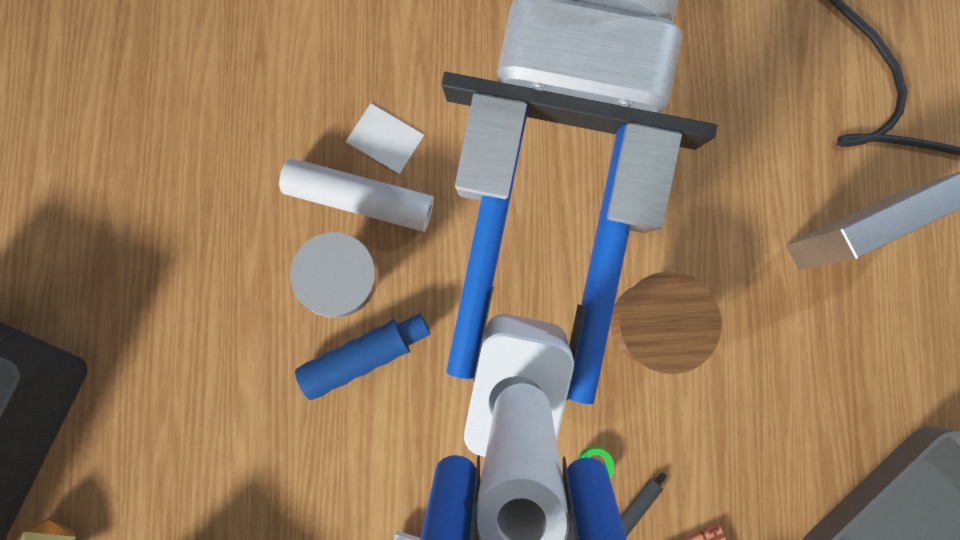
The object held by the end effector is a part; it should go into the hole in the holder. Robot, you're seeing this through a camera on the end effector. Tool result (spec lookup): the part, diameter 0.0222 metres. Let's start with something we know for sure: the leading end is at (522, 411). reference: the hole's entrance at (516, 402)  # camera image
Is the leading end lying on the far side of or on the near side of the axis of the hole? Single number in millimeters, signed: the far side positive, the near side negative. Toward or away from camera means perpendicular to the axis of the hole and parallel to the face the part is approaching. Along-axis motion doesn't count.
0.2

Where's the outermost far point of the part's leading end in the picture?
(522, 439)

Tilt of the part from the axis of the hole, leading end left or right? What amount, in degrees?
right, 1°

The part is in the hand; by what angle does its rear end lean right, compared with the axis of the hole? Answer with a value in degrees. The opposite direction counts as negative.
-1

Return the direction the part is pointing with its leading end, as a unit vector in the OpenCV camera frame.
[0.08, -0.06, 1.00]

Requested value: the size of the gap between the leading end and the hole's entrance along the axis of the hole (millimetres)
8.2 mm

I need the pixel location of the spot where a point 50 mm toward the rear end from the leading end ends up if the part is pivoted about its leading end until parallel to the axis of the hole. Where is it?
(524, 478)

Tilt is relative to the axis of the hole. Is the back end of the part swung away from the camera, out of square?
No

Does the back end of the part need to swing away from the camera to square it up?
Yes

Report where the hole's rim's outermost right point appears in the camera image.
(544, 402)
